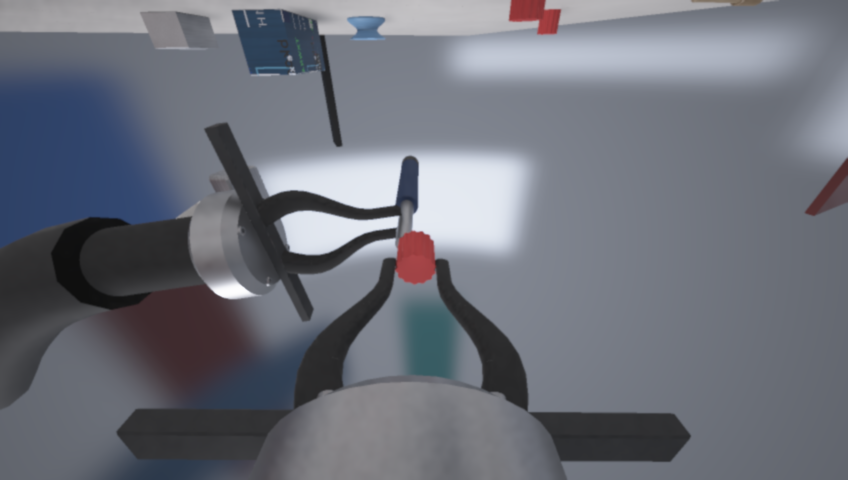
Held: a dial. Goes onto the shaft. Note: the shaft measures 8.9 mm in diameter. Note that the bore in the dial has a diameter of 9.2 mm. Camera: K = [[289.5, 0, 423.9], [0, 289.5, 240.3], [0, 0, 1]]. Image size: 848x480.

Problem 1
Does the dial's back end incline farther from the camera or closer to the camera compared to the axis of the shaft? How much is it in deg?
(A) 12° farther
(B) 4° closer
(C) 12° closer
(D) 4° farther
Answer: D

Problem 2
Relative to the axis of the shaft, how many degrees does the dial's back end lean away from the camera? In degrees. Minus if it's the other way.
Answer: 4

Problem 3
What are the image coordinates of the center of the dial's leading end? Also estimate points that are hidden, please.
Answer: (416, 245)

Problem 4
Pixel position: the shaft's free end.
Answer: (403, 243)

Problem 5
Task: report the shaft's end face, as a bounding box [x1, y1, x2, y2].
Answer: [395, 236, 412, 250]

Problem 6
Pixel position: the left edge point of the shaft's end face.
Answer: (394, 243)

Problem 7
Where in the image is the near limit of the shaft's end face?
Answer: (403, 236)

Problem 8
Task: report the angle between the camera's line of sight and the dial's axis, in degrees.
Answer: 38

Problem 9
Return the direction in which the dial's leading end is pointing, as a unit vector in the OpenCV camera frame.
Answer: [-0.02, -0.60, 0.80]

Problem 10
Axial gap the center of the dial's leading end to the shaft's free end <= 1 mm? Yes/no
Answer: Yes

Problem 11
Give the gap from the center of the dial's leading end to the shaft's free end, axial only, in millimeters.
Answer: 0.9

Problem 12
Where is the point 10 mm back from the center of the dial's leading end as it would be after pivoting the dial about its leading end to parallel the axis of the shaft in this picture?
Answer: (415, 256)

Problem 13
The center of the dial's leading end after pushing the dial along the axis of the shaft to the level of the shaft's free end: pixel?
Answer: (416, 244)

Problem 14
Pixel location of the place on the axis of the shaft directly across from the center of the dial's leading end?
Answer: (403, 244)
